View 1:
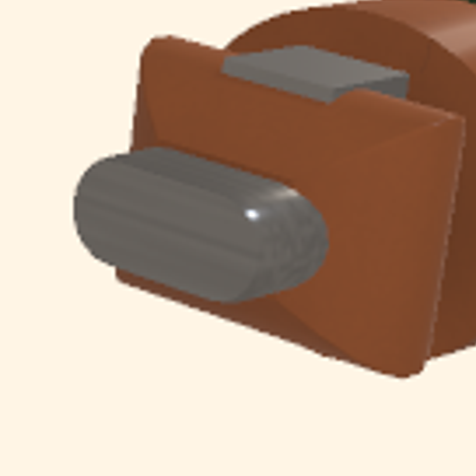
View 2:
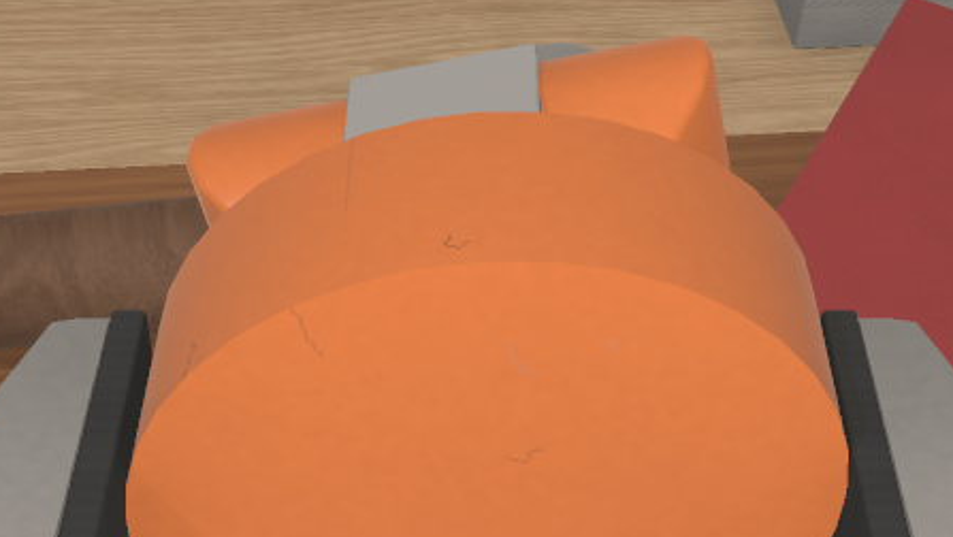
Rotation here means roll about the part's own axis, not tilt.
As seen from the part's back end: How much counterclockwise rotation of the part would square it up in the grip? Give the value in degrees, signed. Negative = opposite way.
-12
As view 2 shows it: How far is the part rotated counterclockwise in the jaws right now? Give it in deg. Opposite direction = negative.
12
